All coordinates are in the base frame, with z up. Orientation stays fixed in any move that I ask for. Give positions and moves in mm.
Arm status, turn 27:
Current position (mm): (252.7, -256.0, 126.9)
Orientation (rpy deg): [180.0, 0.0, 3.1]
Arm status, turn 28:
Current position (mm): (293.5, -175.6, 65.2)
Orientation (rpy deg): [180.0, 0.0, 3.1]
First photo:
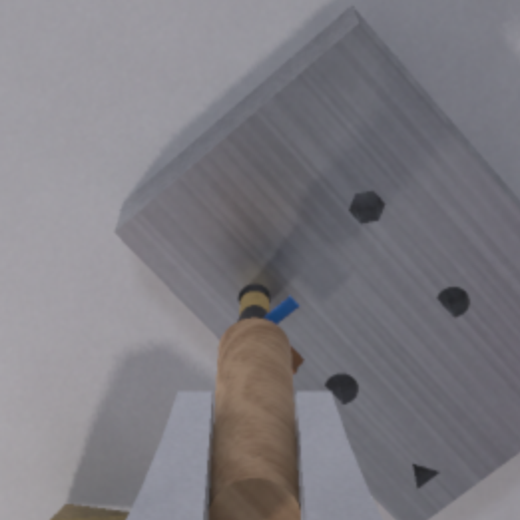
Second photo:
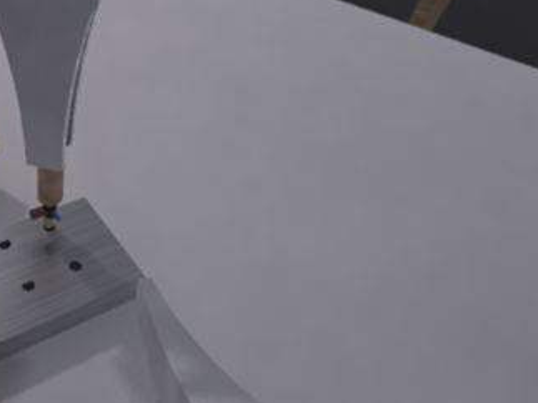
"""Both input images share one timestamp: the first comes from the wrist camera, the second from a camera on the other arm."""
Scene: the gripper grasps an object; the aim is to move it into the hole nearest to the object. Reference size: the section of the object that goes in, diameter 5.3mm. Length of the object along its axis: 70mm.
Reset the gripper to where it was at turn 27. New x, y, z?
(252.7, -256.0, 126.9)
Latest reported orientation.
[180.0, 0.0, 3.1]
